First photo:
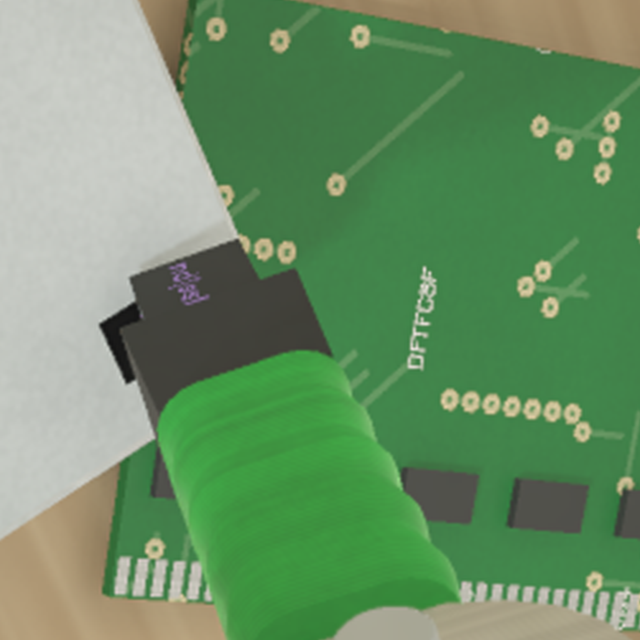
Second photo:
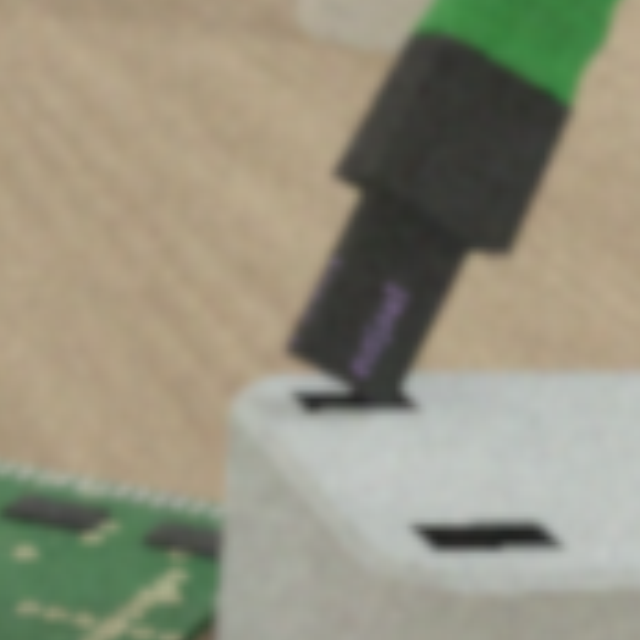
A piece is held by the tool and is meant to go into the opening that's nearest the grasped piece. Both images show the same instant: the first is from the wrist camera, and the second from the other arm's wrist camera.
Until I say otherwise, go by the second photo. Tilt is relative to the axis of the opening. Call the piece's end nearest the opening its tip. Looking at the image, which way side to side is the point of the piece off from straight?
Left
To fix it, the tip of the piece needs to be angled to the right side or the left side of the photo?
It needs to be angled to the right side.
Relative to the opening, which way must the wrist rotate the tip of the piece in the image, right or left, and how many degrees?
Right, 22 degrees
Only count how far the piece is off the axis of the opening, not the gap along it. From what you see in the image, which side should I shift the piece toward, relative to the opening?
The right
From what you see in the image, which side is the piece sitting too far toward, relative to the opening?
The left
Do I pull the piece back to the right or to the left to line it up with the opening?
right
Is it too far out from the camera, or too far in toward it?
Too far in toward the camera, 3.2 mm.
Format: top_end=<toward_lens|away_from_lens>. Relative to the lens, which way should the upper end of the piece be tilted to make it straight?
top_end=toward_lens
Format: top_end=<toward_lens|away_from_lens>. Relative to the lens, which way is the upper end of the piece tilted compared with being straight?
top_end=away_from_lens
